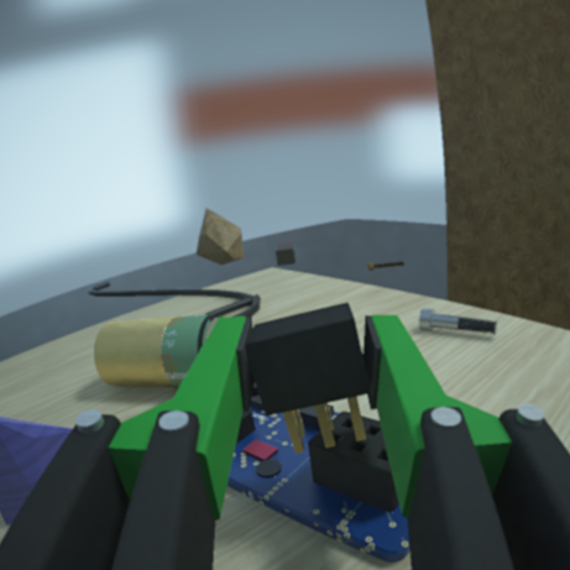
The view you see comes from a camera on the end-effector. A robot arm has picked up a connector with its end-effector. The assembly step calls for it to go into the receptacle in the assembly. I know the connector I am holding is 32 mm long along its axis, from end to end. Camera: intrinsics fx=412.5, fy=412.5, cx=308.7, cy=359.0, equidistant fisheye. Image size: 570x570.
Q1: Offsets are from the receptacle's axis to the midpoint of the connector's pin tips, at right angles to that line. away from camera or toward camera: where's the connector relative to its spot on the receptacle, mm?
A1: toward camera, 2.1 mm

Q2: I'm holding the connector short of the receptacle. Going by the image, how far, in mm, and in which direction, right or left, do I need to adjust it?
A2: 9.4 mm, right

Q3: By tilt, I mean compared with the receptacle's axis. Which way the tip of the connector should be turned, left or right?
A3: It should be turned to the left.

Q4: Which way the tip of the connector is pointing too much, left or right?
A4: It points too much to the right.

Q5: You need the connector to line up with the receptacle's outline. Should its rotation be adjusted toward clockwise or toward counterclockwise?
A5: It should be adjusted toward clockwise.

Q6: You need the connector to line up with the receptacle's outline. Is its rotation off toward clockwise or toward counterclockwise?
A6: It's off toward counterclockwise.

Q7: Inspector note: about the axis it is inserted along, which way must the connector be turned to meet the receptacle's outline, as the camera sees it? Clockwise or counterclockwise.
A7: clockwise

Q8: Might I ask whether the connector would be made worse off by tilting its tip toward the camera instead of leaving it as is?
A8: Yes

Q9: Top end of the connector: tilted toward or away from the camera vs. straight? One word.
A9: away
